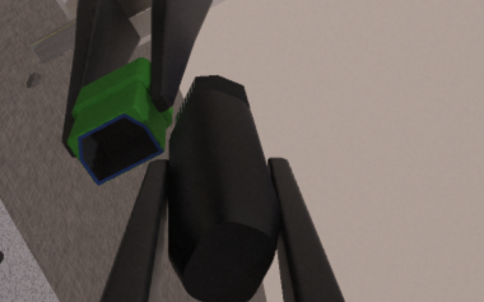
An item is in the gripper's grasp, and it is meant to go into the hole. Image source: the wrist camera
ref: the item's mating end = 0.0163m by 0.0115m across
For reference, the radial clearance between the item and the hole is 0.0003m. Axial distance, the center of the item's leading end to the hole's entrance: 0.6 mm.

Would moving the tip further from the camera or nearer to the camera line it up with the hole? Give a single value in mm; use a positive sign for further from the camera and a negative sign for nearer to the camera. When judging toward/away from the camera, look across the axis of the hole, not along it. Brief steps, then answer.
Tip at (207, 105), hole at (116, 147)
Gap along the axis ≈ 0.6 mm
Pushed straight in, it lands at (207, 104)
Its miss has a component of 48.8 px nearer to the camera
Scale that way ≈ 3.71 px/mm
Offset = 48.8 / 3.71 = 13.2 mm
Answer: 13.2
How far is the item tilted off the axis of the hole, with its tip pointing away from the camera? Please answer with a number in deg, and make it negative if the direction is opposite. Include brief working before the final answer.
If it were straight, the item would be seen about 31° from end-on
It's seen about 29° from end-on
Its back end leans 31 - 29 = 2° nearer to the camera, so its tip points further from the camera
Answer: 2
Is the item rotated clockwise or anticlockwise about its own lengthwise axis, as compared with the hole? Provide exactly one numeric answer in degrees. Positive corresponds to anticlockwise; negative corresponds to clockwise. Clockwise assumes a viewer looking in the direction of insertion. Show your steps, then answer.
Across its tip, its midline runs from (185, 96) to (228, 114)
Matched to the hole, that would run from (195, 86) to (218, 124)
So it's rolled about 36° anticlockwise
Answer: 36
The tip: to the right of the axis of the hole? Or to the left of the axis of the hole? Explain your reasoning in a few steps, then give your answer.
Tip at (207, 105), hole at (116, 147)
Gap along the axis ≈ 0.6 mm
Pushed straight in, it lands at (207, 104)
Its miss has a component of 87.0 px to the right
Scale that way ≈ 4.17 px/mm
Offset = 87.0 / 4.17 = 20.9 mm
Answer: Right
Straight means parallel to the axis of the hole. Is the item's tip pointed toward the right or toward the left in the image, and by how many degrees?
Toward the left, 2°
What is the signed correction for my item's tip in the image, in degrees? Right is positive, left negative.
2°
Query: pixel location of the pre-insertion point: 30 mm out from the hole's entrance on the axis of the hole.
(94, 247)
